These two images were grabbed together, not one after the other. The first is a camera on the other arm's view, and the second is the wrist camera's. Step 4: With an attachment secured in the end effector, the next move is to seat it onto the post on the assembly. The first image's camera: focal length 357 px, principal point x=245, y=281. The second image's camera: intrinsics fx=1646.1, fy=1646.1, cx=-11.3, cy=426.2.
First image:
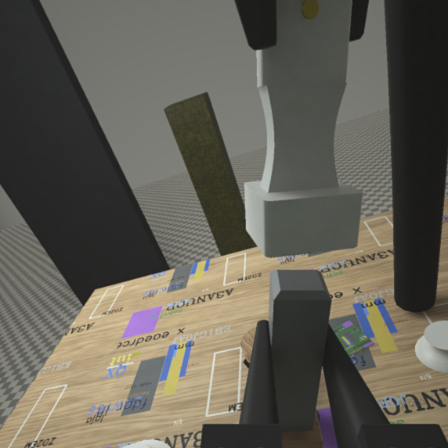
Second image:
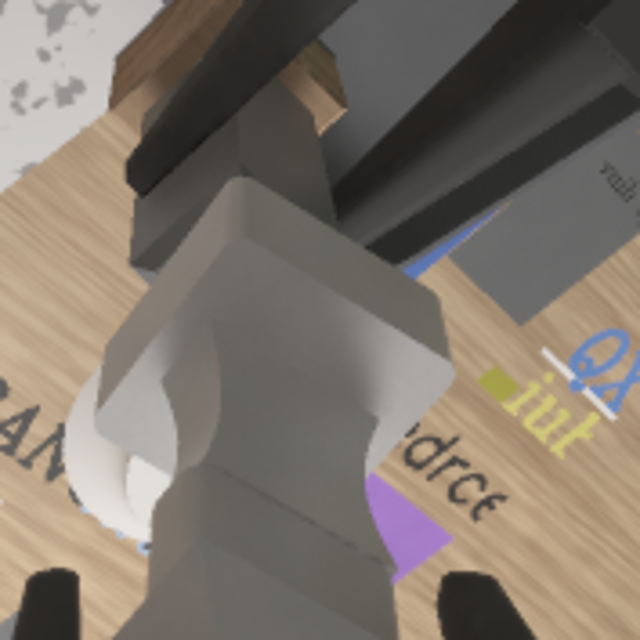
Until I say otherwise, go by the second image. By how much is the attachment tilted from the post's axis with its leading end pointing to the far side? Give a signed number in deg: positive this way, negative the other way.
-4

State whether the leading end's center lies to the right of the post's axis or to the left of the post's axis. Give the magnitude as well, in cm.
0.3 cm right

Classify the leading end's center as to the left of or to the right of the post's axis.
right

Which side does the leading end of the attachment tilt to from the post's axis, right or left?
right

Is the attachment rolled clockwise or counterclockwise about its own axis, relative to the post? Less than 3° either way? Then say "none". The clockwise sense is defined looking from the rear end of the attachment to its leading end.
counterclockwise

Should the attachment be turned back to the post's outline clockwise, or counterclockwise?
clockwise
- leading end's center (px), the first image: x=297, y=237
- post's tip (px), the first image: x=299, y=279
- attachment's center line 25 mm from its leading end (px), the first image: x=299, y=142
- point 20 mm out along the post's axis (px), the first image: x=305, y=217
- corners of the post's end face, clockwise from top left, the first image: x=277, y=269, x=316, y=269, x=324, y=290, x=280, y=290
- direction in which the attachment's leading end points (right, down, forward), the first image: [0.04, 0.90, 0.44]
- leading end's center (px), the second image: x=268, y=328
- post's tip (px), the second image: x=237, y=272
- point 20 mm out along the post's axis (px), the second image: x=242, y=349
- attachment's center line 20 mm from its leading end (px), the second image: x=270, y=433
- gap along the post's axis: 1.5 cm
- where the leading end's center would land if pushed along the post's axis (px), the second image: x=262, y=273
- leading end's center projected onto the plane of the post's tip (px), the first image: x=293, y=282

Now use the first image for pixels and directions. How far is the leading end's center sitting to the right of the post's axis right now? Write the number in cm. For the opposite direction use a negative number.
-0.2

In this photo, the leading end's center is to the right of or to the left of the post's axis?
left
